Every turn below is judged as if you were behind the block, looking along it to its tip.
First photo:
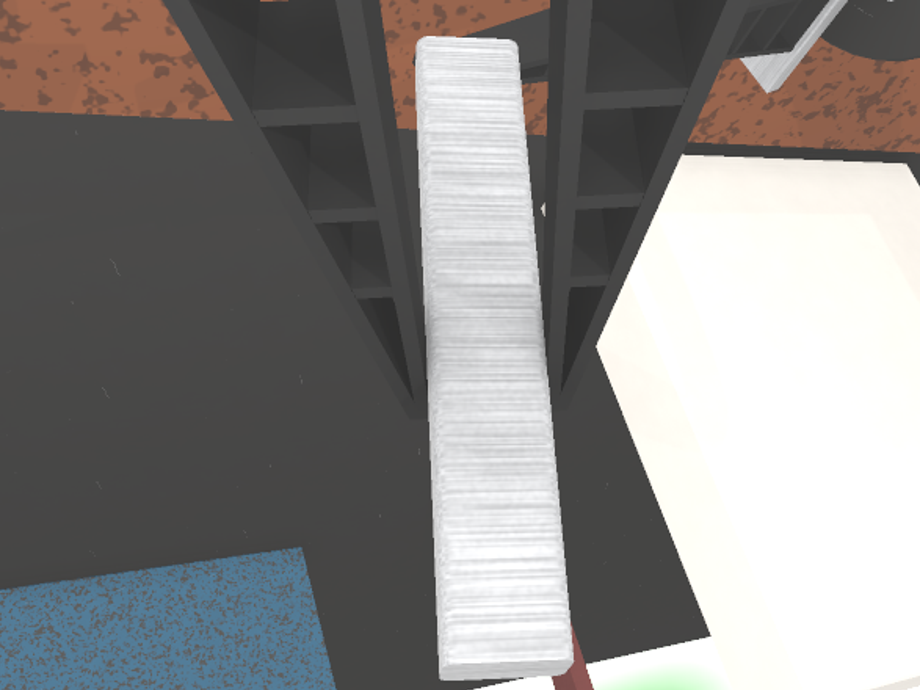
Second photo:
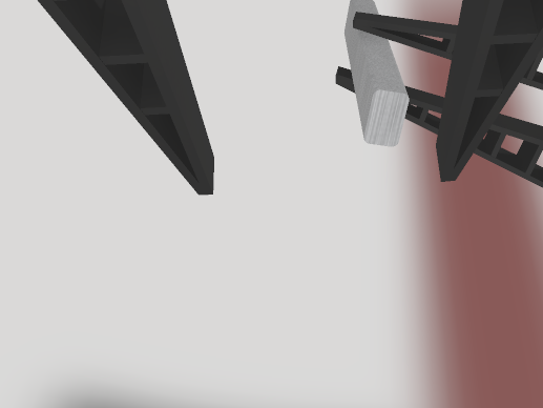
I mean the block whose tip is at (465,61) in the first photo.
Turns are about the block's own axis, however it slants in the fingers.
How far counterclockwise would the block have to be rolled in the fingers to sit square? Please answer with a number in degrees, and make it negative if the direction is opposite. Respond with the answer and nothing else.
7
